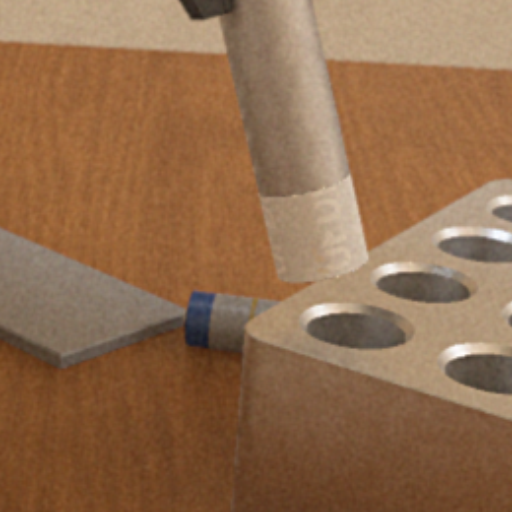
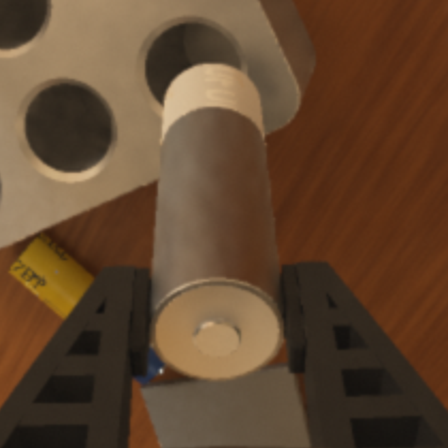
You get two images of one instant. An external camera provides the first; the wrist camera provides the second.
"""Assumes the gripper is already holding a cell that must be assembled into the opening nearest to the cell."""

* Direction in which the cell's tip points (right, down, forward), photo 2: [-0.03, -0.66, 0.75]
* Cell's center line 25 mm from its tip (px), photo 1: (296, 147)
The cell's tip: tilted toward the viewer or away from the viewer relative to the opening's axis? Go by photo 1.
Toward
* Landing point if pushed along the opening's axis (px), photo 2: (222, 92)
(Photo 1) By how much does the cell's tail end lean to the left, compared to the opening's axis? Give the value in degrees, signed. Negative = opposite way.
17
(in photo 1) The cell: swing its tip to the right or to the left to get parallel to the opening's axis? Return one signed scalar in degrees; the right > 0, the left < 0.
-17
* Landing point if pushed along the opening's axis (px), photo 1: (318, 322)
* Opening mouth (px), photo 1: (356, 325)
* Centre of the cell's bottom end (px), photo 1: (323, 268)
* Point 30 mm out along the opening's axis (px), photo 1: (370, 183)
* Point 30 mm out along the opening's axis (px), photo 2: (155, 105)
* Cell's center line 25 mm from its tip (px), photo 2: (213, 174)
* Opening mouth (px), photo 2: (191, 72)
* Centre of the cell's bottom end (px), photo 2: (212, 105)
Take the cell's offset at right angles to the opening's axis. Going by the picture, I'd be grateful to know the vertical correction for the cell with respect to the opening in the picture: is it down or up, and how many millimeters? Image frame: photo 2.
Up, 4.1 mm
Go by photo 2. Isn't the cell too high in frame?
No
